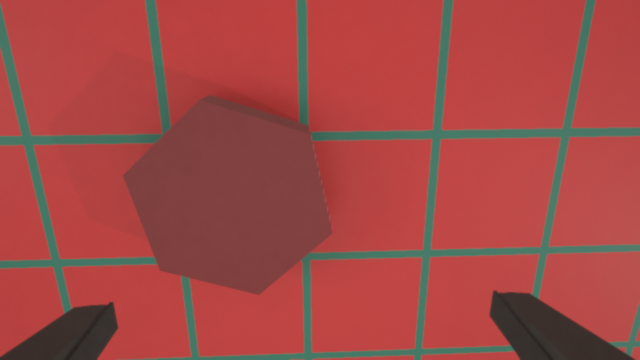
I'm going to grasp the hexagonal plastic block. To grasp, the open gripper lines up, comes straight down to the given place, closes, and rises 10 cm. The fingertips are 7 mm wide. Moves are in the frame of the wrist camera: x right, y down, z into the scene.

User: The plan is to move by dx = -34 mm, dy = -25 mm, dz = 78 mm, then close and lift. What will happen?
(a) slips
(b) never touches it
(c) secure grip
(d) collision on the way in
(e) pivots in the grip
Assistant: c

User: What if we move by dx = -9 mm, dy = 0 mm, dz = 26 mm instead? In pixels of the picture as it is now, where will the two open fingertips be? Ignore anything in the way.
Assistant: (133, 284) and (426, 276)

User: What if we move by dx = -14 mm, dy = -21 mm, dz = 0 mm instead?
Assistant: (55, 224) and (432, 215)
